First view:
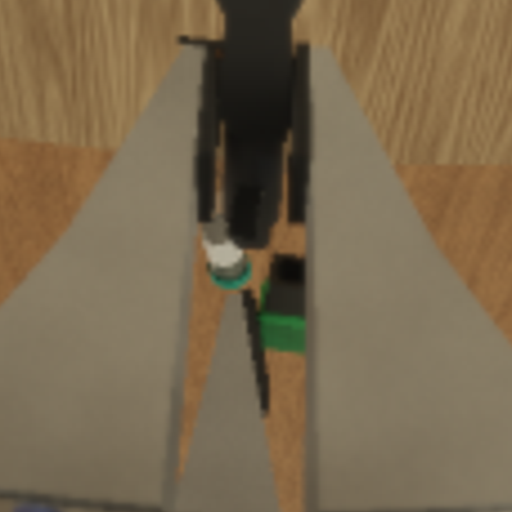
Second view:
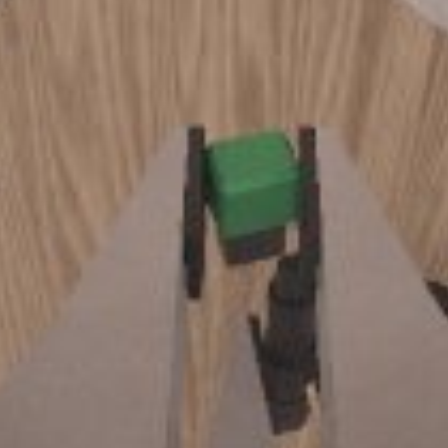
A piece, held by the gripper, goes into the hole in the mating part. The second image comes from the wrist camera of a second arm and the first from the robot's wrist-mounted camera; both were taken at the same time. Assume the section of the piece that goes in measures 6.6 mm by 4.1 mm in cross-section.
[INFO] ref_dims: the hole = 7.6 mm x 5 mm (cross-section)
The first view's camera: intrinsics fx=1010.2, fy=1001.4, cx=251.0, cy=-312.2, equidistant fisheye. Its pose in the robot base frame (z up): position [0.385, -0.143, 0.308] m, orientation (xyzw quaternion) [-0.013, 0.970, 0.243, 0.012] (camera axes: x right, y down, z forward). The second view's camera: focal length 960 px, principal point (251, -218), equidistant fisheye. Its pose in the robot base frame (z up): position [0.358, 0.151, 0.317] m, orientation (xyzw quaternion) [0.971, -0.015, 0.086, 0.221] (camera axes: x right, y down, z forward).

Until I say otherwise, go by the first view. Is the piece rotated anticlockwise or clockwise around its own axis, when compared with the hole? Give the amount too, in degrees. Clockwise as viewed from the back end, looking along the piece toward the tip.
Can't tell exactly from this view: probably between 12 degrees clockwise and 19 degrees anticlockwise. I'd look again from closer, or from another side.

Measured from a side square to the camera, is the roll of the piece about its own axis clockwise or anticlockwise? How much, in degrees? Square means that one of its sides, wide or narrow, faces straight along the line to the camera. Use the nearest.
Unclear from this view: probably between 25 degrees clockwise and 9 degrees anticlockwise. I'd look again from closer, or from another side.

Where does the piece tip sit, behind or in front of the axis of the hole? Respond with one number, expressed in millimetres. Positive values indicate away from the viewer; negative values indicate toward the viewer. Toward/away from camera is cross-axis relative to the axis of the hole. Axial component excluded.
1

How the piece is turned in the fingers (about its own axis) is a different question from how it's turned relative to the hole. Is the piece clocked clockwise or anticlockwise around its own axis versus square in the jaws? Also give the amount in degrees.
Can't tell exactly from this view: probably between 15 degrees clockwise and 16 degrees anticlockwise. I'd look again from closer, or from another side.

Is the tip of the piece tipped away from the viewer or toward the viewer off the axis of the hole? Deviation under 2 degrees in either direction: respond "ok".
ok

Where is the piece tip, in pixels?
(250, 241)

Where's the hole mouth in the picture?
(298, 271)

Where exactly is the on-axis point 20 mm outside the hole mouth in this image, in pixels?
(304, 209)

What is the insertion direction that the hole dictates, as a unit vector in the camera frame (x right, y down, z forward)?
[-0.02, 0.90, 0.43]

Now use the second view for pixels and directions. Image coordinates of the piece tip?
(296, 260)

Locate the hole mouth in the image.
(250, 245)

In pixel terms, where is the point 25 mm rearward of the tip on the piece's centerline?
(290, 328)

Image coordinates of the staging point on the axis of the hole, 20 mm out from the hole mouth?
(248, 304)

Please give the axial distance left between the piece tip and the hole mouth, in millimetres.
8

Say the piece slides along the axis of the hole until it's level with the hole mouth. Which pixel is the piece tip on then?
(299, 234)

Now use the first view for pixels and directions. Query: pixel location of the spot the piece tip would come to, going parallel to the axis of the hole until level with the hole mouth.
(249, 265)
